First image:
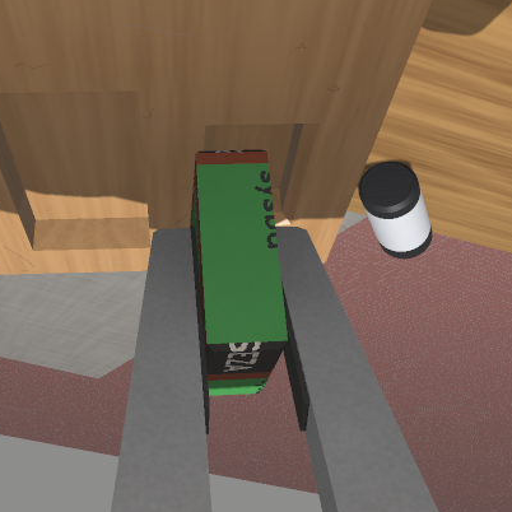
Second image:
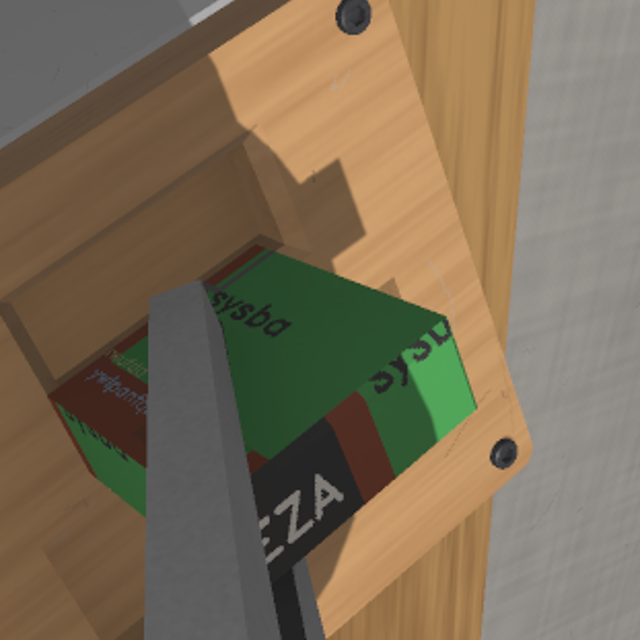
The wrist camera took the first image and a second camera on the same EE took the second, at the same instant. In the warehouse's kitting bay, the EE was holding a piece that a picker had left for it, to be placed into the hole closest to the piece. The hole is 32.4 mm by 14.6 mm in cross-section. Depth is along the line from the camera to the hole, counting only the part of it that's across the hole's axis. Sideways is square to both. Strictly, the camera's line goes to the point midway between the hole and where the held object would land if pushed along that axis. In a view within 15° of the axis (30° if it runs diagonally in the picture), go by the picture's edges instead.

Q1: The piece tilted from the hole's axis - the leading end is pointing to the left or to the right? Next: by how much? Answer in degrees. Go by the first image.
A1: left, 1°

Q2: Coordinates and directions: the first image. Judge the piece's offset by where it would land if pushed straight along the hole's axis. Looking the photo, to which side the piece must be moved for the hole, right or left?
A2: Right

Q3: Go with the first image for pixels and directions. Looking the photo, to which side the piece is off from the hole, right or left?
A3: Left

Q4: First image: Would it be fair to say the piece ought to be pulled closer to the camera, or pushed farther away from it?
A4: pushed

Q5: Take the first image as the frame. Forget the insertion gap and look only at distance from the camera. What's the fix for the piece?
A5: Move it away from the camera.

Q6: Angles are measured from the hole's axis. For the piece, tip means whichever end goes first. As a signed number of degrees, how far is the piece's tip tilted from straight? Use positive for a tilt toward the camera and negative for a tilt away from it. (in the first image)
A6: +2°

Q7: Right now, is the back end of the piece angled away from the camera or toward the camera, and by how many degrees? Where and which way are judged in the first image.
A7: Away from the camera, 2 degrees

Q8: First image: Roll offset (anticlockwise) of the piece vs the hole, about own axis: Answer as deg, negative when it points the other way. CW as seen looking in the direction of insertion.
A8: -1
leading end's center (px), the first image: (224, 190)
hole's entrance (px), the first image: (253, 180)
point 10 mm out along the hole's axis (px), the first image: (257, 230)
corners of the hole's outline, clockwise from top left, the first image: (217, 131), (305, 130), (282, 220), (210, 222)
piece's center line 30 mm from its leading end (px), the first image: (237, 363)
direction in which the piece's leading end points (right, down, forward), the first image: [-0.06, -0.87, 0.48]
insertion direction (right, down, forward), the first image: [-0.04, -0.86, 0.52]
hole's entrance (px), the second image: (164, 276)
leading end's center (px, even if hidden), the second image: (170, 354)
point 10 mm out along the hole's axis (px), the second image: (212, 302)
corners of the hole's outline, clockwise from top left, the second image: (17, 307), (252, 146), (294, 248), (75, 409)
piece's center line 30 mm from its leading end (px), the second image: (344, 452)
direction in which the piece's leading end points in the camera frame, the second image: [-0.53, -0.23, 0.82]
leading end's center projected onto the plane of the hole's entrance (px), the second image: (149, 341)
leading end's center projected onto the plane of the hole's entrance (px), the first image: (222, 167)
